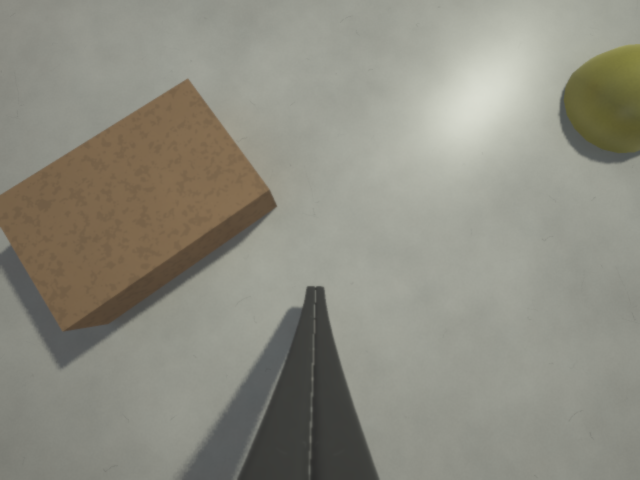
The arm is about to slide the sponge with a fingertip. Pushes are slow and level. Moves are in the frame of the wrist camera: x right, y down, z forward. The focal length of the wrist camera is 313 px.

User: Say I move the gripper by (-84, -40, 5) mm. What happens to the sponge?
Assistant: It slides along with almost no turn.

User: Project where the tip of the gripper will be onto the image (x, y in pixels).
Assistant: (152, 211)

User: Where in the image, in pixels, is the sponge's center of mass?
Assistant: (146, 205)

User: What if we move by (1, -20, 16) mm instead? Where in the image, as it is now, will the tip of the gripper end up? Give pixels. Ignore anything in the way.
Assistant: (317, 249)

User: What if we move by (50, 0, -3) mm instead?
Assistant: (418, 291)

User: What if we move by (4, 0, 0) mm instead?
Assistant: (323, 290)

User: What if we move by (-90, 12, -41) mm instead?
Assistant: (66, 340)
